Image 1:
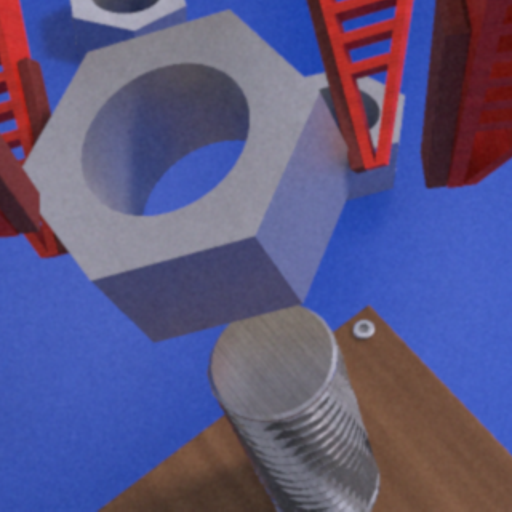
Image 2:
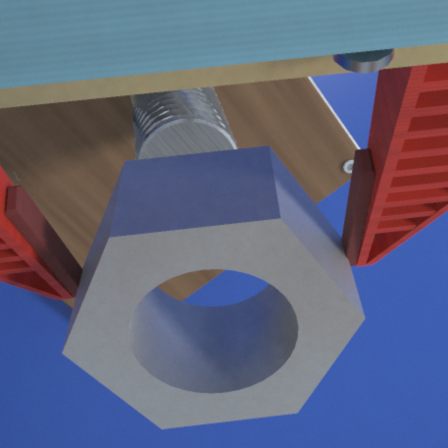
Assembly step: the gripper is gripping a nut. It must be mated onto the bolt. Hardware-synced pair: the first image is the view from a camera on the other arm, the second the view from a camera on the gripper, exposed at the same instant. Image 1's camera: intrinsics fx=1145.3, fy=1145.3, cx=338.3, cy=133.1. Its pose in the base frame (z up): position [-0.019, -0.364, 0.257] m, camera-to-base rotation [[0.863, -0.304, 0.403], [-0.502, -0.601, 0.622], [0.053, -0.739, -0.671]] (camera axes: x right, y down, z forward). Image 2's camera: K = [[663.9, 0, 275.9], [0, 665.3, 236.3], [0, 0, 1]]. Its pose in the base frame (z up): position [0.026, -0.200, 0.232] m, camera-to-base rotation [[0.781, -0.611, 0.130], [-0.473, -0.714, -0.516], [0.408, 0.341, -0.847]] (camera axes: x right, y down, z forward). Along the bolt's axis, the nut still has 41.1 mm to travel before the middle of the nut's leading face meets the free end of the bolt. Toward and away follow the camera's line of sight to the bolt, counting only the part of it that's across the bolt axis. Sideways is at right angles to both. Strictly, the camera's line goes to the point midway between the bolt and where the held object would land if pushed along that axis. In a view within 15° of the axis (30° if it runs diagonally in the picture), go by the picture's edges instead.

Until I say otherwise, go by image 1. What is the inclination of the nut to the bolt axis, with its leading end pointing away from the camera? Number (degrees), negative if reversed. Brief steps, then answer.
Leading end at (217, 209)
20 mm back along its center line: (165, 138)
If it were straight, that would be at (183, 126)
The difference has a component of 3.0 px closer to the camera
At about 5.44 px/mm, that's 3.0 / 5.44 = 0.6 mm
Its back end leans asin(0.6 / 20) = 2° that way, so its leading end points farther from the camera
=> +2
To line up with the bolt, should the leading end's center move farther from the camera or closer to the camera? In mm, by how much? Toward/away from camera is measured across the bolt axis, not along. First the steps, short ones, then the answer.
Image 1: leading end at (217, 209), bolt at (271, 357)
Image 2: leading end at (213, 252), bolt at (189, 167)
Let g be the gap along the axis, d the offset away from image 1's camera, and s the offset to the right in image 1
s ≈ 1.3 mm
In image 1 it looks 23.3 mm out along the axis: 0.5 g + 0.86 d - 0.01 s = 23.3
In image 2 it looks 14.7 mm out along the axis: 0.43 g - 0.88 d - 0.19 s = 14.7
Solving: g = 41.2 mm, d = 3.2 mm
=> Closer, 3.2 mm
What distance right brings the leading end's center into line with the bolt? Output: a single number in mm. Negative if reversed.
-1.3
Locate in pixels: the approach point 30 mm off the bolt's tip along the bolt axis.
(233, 267)
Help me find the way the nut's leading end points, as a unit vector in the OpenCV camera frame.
[0.27, 0.54, 0.80]
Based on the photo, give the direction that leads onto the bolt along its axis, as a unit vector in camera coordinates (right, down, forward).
[0.16, 0.62, 0.77]
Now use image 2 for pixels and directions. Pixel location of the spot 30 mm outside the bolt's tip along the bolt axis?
(205, 235)
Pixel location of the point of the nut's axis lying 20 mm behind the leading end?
(214, 333)
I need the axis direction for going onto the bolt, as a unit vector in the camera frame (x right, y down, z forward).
[-0.21, -0.51, 0.84]
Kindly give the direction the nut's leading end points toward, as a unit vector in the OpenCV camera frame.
[-0.09, -0.58, 0.81]
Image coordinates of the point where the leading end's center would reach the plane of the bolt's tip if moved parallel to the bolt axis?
(189, 154)
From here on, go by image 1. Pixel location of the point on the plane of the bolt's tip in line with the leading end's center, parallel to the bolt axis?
(272, 341)
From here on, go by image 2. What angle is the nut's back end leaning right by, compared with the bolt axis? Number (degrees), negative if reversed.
-8
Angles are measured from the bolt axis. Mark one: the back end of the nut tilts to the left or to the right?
left
